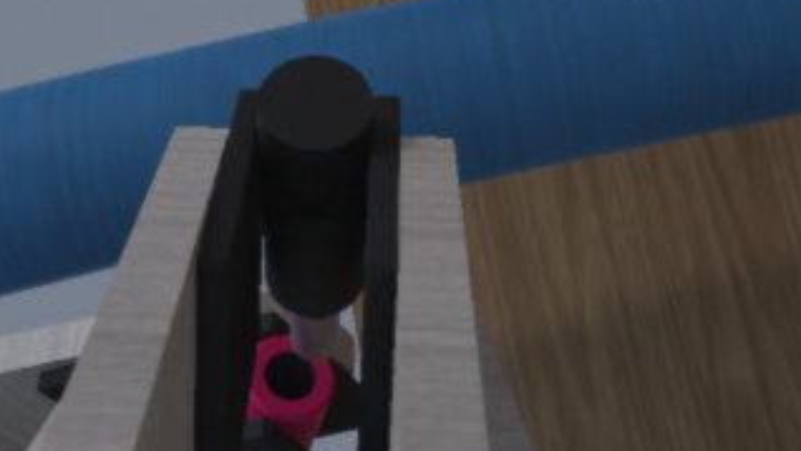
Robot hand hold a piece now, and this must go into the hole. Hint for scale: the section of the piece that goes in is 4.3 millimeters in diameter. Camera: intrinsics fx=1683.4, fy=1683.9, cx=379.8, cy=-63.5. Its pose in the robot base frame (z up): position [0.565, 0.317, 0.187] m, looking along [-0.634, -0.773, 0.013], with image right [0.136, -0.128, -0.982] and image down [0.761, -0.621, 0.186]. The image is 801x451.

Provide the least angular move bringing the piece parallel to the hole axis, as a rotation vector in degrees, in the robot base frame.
[-10, -1, -1]

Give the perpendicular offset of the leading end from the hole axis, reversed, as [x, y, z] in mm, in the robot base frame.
[-0.4, 0.3, 0.9]

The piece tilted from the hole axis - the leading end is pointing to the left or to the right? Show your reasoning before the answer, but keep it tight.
Leading end at [315, 340]
30 mm back along its center line: [315, 143]
If it were straight, that would be at [387, 148]
The difference has a component of 69.5 px to the left
At about 13.54 px/mm, that's 69.5 / 13.54 = 5.1 mm
Its back end leans asin(5.1 / 30) = 10° that way, so its leading end points to the right
Answer: Right

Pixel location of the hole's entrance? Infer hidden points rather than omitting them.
[289, 375]

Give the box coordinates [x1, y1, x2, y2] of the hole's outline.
[263, 351, 316, 400]

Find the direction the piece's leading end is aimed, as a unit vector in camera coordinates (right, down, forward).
[-0.03, 0.66, 0.75]

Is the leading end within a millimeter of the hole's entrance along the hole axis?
No

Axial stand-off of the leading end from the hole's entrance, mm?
7.6 mm

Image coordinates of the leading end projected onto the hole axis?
[304, 335]

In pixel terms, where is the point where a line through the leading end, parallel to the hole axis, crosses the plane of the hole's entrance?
[300, 379]
